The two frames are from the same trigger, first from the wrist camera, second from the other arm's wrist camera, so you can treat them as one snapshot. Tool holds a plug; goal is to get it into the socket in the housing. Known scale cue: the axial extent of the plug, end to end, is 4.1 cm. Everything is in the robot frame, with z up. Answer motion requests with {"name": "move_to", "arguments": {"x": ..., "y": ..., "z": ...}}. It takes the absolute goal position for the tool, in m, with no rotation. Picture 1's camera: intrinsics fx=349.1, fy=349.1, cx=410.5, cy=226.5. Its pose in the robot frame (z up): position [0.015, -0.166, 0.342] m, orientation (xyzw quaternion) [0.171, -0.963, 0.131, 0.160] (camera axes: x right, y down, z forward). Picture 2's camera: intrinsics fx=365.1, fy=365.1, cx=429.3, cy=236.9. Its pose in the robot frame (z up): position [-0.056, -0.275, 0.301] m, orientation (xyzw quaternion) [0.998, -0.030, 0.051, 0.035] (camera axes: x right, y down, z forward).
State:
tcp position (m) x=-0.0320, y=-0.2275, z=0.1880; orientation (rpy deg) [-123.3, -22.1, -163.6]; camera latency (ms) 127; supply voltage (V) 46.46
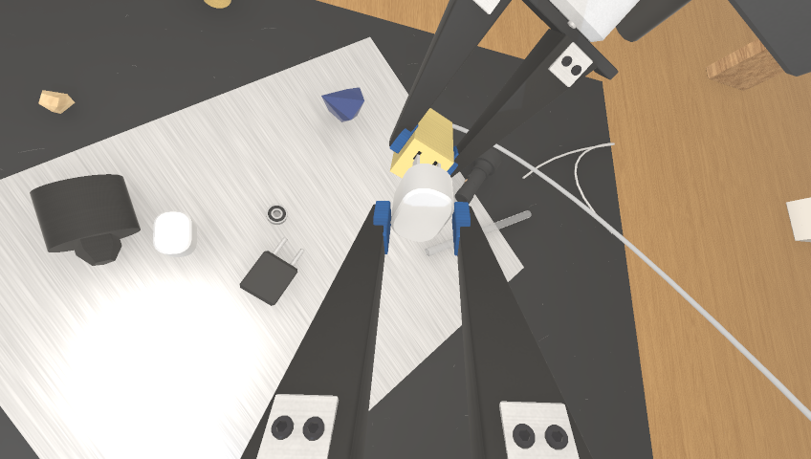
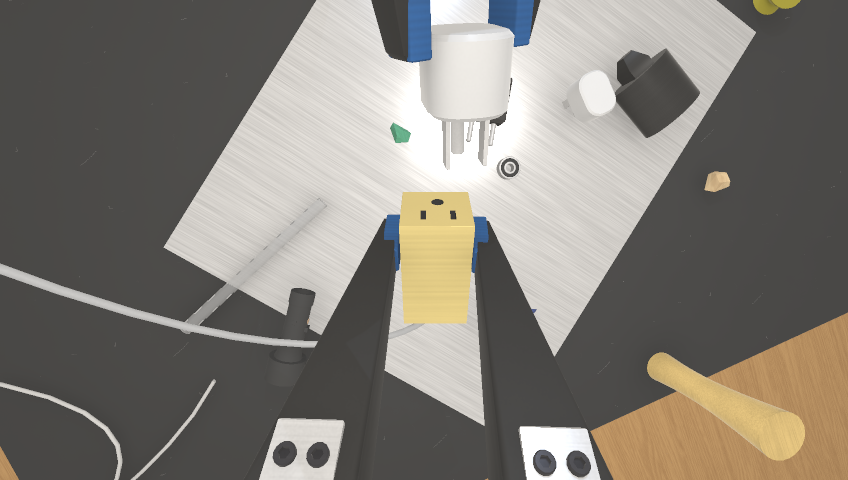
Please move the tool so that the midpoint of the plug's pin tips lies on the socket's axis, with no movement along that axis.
{"name": "move_to", "arguments": {"x": -0.0378, "y": -0.2195, "z": 0.1745}}
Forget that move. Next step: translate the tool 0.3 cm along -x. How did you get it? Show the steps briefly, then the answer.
Now at x=-0.0320, y=-0.2275, z=0.1880
Move by x=-0.0030, y=0.0000, z=0.0000
x: -0.0320 - 0.0030 = -0.0350
y: -0.2275 + 0.0000 = -0.2275
z: 0.1880 + 0.0000 = 0.1880
So: {"name": "move_to", "arguments": {"x": -0.0350, "y": -0.2275, "z": 0.1880}}
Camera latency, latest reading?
127 ms
